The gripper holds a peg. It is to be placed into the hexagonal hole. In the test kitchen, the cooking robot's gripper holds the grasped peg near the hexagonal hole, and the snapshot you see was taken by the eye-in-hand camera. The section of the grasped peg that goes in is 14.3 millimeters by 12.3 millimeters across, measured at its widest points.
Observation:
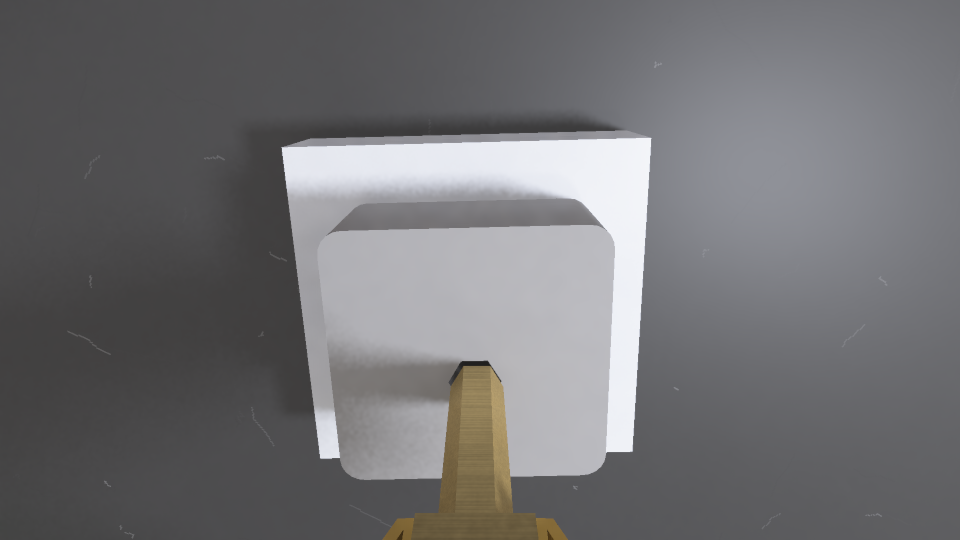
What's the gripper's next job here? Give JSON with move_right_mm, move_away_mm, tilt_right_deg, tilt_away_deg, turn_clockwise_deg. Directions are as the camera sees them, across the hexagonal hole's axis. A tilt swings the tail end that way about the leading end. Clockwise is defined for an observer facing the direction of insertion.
{"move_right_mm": -0.5, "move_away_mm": -0.5, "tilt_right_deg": 0, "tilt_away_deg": 0, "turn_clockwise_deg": -1}
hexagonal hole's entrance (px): (475, 381)
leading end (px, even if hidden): (477, 385)
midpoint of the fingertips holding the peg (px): (475, 533)
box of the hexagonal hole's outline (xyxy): [449, 360, 500, 402]
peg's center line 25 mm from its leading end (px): (476, 438)
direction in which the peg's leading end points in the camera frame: [0.00, -0.30, 0.95]
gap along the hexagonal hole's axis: 1.1 mm
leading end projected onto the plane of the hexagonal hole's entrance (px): (477, 383)
